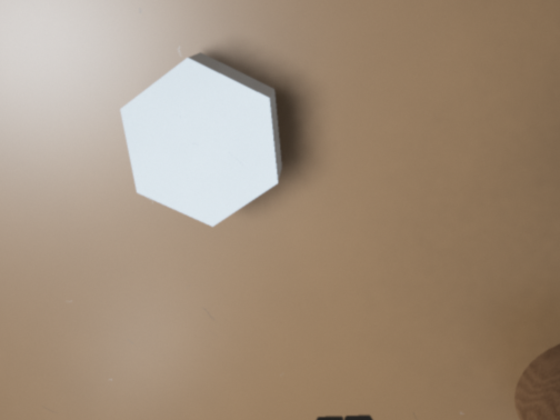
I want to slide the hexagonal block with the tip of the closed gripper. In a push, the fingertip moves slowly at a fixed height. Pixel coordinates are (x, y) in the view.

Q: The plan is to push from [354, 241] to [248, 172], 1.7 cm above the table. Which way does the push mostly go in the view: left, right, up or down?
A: left

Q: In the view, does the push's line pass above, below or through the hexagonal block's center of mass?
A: Through it

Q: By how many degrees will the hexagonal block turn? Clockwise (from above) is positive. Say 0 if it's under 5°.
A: 0
